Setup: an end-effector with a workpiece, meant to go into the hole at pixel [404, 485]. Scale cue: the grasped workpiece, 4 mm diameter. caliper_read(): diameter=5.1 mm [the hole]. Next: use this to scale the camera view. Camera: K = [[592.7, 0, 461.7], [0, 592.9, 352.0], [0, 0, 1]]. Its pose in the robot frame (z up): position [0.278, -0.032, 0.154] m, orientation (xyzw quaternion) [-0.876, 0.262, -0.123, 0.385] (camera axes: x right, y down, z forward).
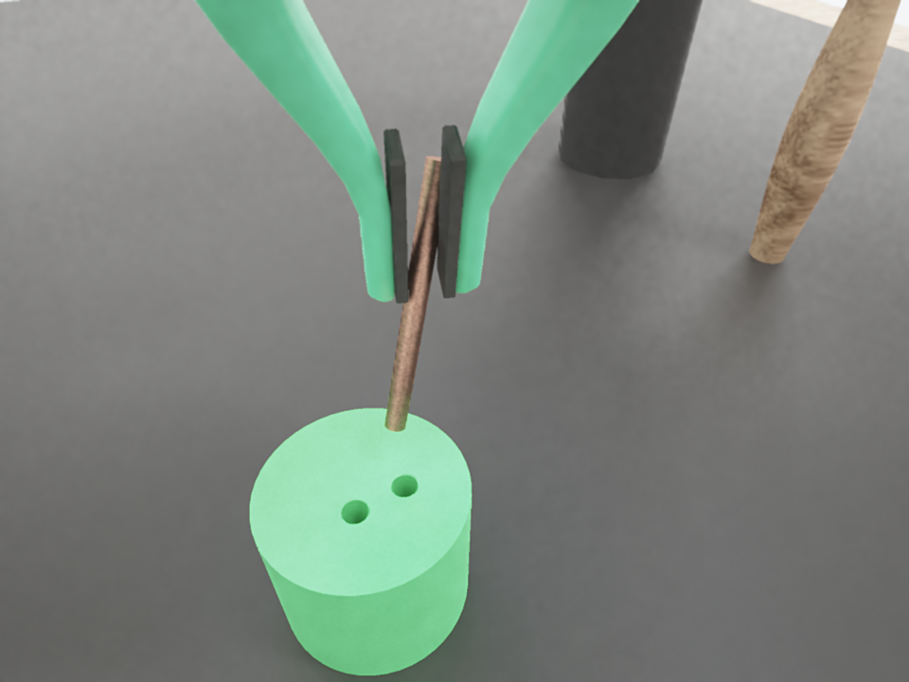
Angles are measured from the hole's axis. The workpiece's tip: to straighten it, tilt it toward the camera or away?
Away, by 15°.
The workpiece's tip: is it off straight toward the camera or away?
Toward, by 15°.
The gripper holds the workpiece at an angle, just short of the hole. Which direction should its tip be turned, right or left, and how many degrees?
Right, 12 degrees
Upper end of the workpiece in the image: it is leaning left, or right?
right
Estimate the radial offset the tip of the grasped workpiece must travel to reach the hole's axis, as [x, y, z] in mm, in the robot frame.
[-1.8, -5.6, 0.0]
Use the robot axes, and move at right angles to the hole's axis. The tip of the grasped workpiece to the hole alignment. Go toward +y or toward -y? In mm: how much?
5.6 mm -y
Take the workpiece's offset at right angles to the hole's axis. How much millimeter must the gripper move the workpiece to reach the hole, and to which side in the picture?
0.7 mm to the right
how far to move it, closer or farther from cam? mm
closer, 5.9 mm
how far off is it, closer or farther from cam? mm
farther, 5.9 mm
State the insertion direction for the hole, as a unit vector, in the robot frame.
[0.00, 0.00, -1.00]
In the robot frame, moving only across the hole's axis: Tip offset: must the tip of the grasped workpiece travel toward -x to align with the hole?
yes
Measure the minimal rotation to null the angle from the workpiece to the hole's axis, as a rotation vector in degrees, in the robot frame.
[8, -18, 0]
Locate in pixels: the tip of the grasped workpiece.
(395, 425)
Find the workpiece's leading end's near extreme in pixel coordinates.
(396, 431)
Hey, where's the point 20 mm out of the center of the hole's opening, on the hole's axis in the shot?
(398, 414)
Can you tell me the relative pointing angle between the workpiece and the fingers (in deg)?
31
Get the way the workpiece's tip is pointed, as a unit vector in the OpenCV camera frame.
[-0.19, 0.89, 0.42]
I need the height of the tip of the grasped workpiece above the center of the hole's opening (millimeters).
10.6
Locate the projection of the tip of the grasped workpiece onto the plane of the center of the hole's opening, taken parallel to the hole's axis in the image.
(398, 460)
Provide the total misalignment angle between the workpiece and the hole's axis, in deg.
20
